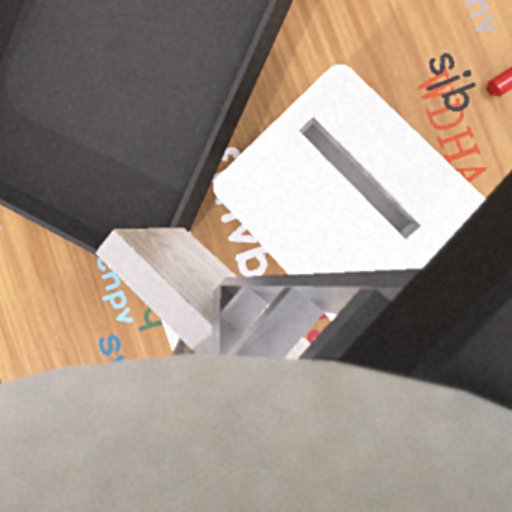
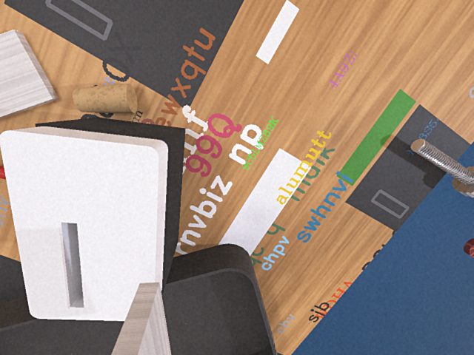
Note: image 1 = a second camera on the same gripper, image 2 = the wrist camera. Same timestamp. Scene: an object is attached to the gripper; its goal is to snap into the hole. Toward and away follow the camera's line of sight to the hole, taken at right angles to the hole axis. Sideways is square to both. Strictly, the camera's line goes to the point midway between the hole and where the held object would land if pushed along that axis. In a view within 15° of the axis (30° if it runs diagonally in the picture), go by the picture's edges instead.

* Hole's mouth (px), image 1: [358, 176]
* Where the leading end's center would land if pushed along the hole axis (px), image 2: [173, 272]
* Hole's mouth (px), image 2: [72, 268]
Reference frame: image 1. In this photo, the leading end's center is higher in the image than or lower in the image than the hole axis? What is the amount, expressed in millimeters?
31.4 mm lower
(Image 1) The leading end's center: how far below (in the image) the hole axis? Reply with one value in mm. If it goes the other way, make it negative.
+31.4
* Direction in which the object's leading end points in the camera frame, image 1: [0.28, 0.06, 0.96]
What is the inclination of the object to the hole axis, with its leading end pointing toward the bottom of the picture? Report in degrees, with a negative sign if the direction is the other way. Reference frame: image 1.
+3.9
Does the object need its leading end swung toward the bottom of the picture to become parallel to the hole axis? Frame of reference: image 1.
No
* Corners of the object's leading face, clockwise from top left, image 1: [184, 227], [317, 350], [301, 367], [170, 244]
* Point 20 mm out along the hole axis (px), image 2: [39, 306]
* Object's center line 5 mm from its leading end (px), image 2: [154, 345]
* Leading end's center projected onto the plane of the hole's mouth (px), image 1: [254, 275]
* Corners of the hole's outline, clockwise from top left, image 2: [59, 222], [76, 224], [83, 308], [69, 308]
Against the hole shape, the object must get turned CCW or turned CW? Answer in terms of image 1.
CW
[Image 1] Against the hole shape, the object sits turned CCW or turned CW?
CCW
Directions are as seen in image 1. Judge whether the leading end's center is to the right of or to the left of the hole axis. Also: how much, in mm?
32.1 mm left
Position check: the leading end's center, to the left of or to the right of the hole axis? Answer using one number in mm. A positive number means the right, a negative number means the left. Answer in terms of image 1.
-32.1
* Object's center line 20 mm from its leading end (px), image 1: [220, 307]
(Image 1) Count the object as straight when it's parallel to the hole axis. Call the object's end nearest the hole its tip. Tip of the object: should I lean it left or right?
Left.
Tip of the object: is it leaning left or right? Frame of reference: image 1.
Right.
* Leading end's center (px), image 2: [158, 329]
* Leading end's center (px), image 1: [240, 294]
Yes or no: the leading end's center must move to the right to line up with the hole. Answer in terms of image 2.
No
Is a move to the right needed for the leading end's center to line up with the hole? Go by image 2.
No
